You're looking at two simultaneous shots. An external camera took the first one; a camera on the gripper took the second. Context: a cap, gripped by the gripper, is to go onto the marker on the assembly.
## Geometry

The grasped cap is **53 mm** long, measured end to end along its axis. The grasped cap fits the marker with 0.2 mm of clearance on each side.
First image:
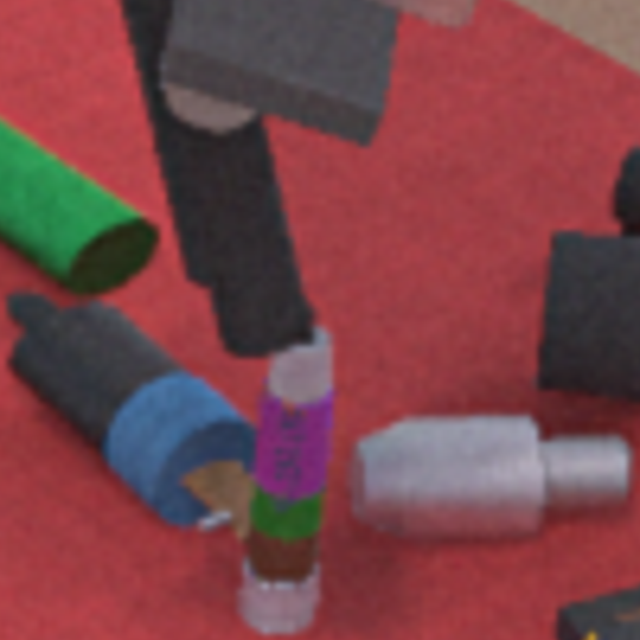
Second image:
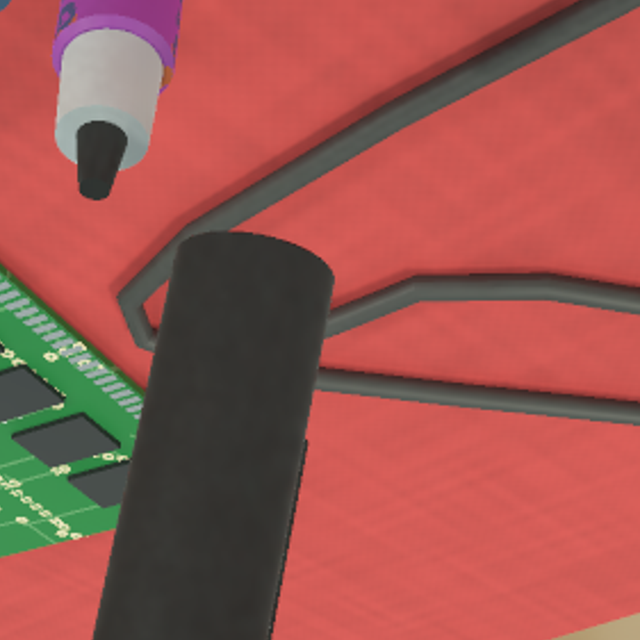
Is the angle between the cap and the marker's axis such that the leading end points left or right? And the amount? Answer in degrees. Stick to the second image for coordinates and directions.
right, 5.6 degrees
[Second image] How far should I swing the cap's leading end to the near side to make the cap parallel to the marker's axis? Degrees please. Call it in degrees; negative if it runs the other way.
-17.3
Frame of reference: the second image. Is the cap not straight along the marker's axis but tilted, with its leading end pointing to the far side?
no
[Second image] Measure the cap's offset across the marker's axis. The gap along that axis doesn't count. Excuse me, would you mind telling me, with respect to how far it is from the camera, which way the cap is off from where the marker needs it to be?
Too far from the camera
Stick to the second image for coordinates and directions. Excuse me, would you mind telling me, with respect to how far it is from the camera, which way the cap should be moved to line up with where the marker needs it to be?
Nearer the camera
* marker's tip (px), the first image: (305, 306)
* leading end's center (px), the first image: (267, 337)
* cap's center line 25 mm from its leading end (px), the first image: (225, 158)
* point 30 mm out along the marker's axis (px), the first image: (324, 104)
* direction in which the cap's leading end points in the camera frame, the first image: [0.22, 0.89, 0.40]
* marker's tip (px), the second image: (94, 189)
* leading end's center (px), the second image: (255, 263)
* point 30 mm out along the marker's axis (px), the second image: (40, 555)
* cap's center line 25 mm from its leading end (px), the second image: (188, 593)
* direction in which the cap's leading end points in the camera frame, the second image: [0.20, -0.95, 0.23]
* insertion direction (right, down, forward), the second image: [0.10, -0.86, 0.51]
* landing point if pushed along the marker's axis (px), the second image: (257, 237)
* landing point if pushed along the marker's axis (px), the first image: (265, 354)
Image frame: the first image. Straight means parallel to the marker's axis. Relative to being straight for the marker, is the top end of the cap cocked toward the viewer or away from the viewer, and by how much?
Away from the viewer, 7.5°
